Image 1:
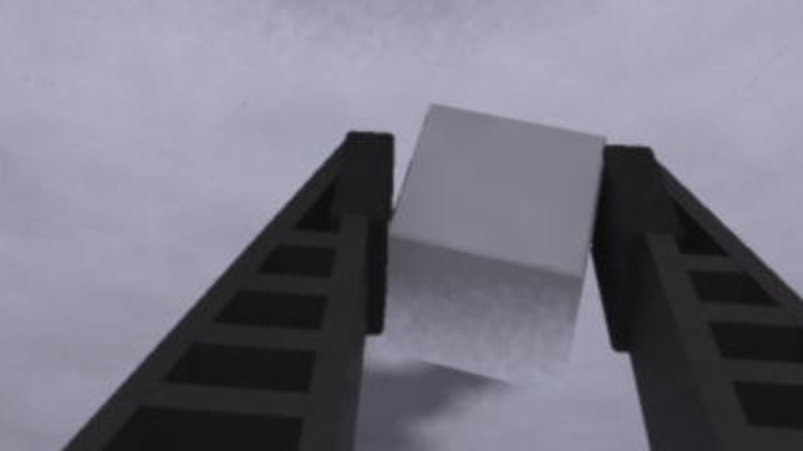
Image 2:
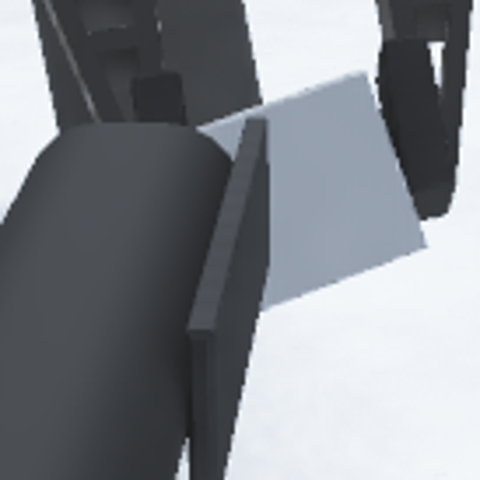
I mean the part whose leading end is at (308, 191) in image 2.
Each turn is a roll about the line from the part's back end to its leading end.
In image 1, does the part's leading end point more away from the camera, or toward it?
Away
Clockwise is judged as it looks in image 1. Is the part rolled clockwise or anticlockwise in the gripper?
Clockwise
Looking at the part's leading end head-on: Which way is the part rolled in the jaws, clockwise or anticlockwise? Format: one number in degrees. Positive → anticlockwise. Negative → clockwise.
11.6
